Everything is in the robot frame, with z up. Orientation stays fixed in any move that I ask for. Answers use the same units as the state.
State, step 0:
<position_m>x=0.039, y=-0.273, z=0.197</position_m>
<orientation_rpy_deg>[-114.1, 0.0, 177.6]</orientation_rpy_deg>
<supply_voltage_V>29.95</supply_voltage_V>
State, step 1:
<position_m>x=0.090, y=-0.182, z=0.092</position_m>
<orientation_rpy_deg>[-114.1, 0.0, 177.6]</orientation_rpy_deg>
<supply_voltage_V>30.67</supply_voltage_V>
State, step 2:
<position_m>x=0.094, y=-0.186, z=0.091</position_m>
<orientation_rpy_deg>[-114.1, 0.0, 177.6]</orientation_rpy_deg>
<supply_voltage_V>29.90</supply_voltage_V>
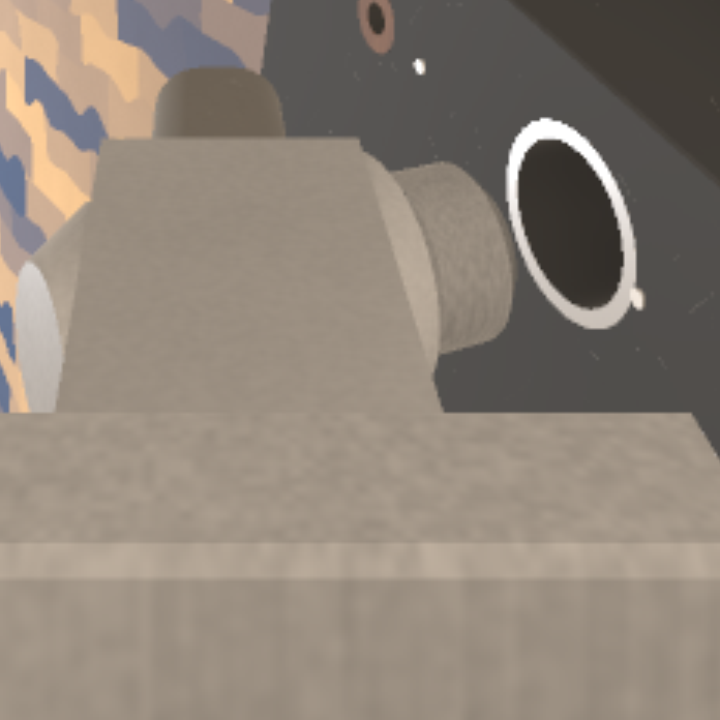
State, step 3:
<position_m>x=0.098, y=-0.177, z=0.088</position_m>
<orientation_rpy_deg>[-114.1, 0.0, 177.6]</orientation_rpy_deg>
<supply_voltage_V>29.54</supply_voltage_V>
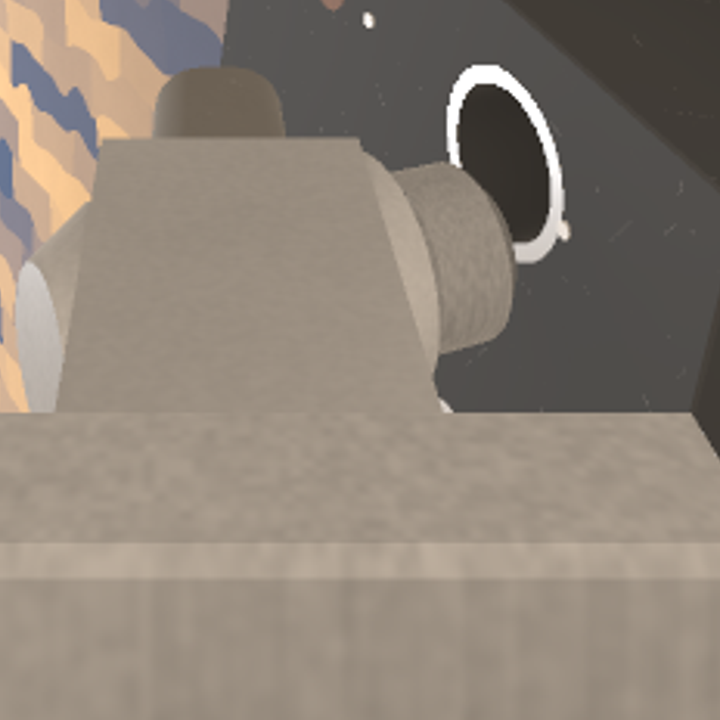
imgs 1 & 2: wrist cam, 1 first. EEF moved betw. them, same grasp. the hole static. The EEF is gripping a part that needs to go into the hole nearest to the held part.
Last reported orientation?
[-114.1, 0.0, 177.6]

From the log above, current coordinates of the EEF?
x=0.098, y=-0.177, z=0.088

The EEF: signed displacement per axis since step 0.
x=0.059, y=0.096, z=-0.109

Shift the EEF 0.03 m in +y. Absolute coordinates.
x=0.098, y=-0.147, z=0.088
